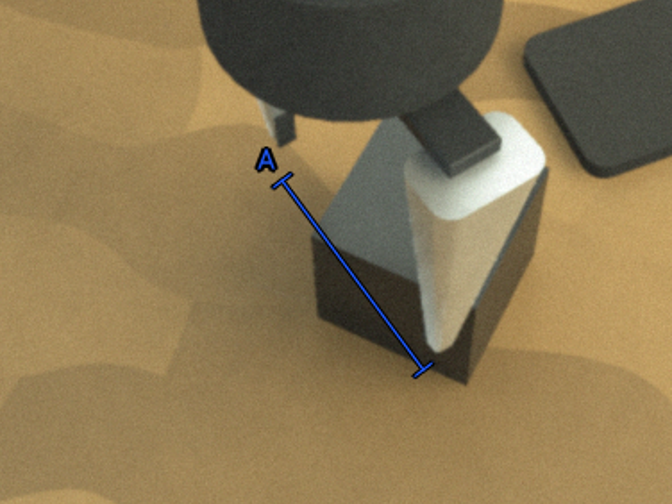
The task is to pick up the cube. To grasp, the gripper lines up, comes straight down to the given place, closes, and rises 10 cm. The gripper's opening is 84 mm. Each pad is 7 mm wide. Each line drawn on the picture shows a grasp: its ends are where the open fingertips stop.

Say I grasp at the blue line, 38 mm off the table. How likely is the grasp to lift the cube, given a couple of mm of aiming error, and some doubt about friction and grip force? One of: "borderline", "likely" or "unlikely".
unlikely
